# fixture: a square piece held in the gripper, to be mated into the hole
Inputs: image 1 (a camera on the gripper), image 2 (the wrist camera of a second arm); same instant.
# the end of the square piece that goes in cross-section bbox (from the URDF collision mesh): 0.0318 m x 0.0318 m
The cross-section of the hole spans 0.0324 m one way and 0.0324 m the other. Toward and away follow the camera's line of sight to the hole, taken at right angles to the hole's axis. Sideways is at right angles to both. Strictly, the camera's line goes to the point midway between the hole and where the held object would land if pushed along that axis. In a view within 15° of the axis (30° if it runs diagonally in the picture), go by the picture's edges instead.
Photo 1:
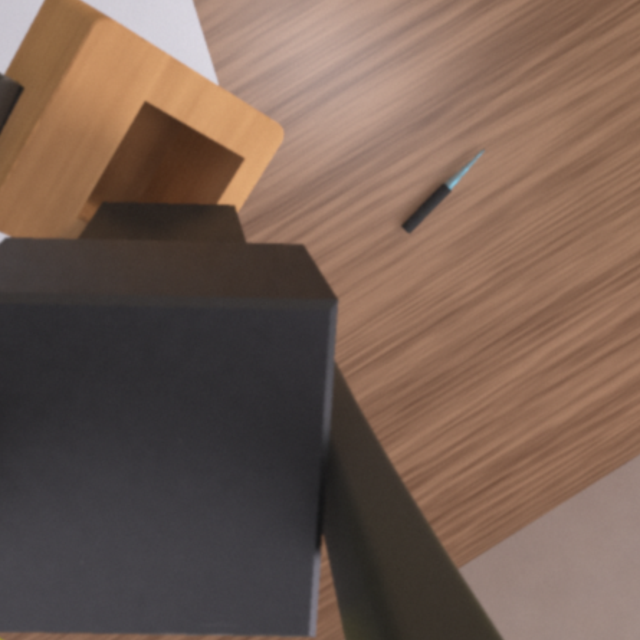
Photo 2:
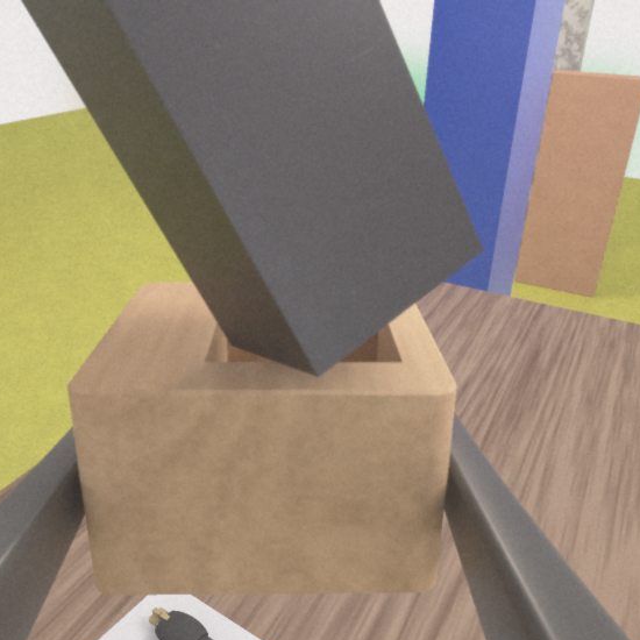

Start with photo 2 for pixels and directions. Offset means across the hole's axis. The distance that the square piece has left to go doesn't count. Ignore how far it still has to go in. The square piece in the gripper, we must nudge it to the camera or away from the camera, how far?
Away from the camera, 15.3 mm.
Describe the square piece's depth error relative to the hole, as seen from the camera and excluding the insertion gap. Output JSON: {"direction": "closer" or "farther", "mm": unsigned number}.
{"direction": "closer", "mm": 15.3}
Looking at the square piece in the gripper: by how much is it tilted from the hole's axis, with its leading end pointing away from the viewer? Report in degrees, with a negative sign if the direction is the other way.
1.8
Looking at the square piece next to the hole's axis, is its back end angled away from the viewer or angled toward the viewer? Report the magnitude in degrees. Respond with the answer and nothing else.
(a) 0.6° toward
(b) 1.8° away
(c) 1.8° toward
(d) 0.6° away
c
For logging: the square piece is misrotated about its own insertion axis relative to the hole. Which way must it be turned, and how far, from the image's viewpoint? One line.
clockwise 30.0 degrees
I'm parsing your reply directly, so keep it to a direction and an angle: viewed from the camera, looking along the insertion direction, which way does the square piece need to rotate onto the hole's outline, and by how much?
clockwise 30.0°
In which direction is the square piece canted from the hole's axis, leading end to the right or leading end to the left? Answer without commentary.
Right
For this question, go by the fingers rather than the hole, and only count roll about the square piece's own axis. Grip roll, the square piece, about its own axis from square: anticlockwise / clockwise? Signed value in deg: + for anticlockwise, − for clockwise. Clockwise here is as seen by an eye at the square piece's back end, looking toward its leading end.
0.0
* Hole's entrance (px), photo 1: [163, 187]
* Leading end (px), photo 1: [167, 267]
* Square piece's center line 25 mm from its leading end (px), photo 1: [164, 295]
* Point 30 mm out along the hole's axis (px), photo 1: [214, 237]
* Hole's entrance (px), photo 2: [303, 326]
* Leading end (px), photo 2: [347, 302]
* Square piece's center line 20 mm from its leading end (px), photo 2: [288, 188]
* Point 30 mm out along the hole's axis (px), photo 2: [304, 161]
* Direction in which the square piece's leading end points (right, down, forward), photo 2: [0.45, 0.82, 0.35]
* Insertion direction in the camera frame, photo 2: [-0.01, 0.93, 0.37]
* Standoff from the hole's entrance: 10.2 mm
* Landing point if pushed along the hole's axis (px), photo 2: [345, 360]
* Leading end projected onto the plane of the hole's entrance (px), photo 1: [152, 249]
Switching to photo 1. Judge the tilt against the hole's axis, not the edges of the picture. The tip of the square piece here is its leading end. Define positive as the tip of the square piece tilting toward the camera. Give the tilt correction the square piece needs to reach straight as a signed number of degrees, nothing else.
26.3
